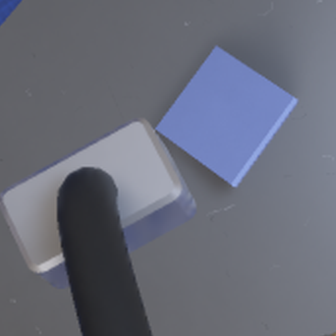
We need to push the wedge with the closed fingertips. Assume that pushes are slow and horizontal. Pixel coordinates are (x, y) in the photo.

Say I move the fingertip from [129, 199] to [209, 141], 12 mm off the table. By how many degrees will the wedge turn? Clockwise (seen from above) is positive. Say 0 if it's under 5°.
0
